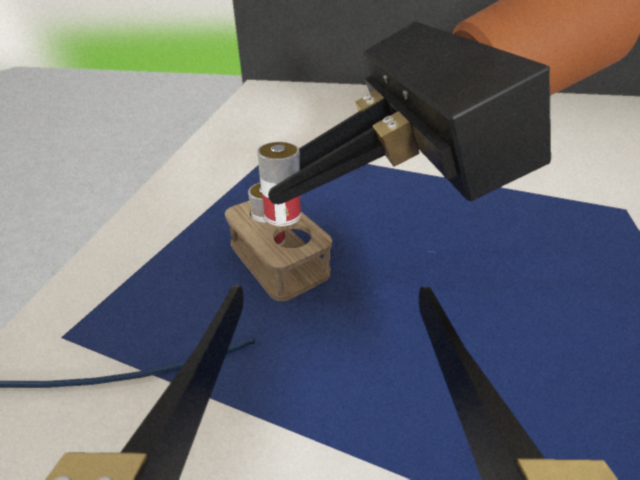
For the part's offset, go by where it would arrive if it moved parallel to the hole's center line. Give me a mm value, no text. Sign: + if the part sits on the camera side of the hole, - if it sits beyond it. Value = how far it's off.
-3
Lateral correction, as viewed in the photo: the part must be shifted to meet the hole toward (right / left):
Right
